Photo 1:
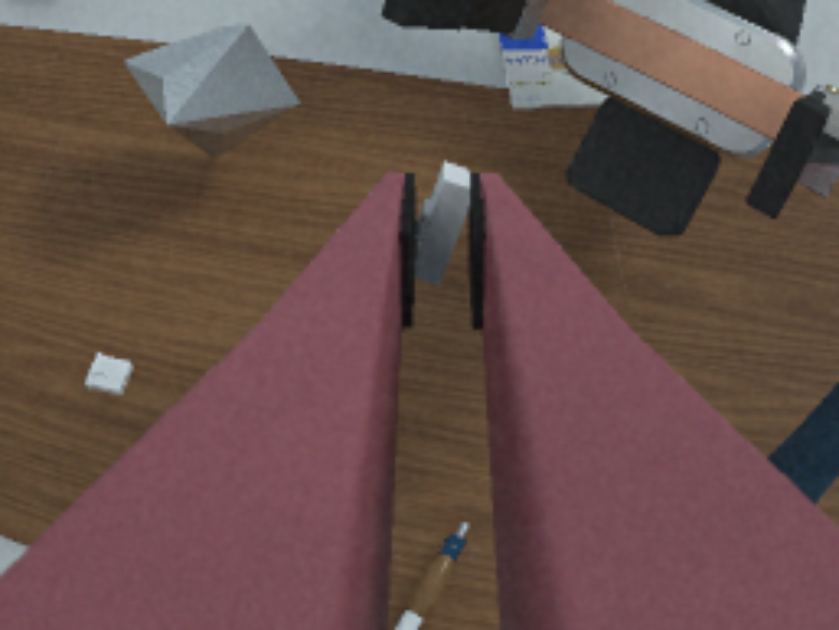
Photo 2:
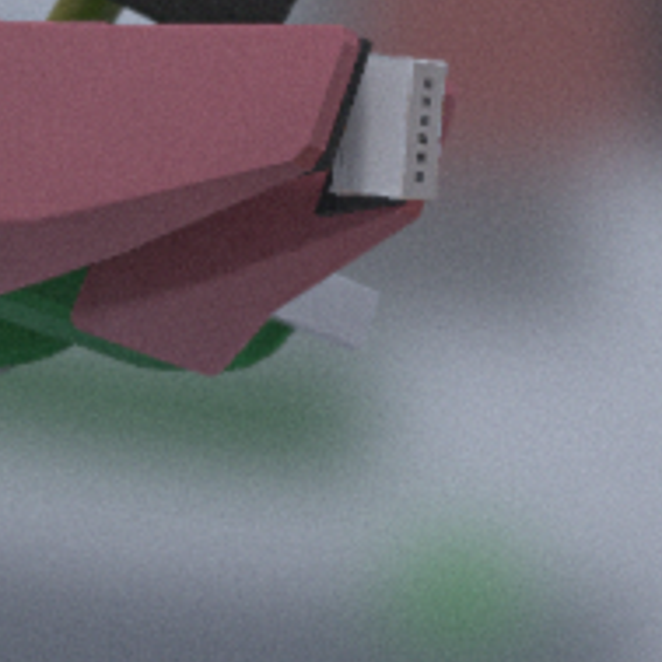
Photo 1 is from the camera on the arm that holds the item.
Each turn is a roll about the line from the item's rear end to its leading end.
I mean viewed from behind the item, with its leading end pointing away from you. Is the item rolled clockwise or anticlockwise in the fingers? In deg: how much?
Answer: clockwise, 19 degrees

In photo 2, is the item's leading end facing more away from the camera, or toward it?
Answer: toward
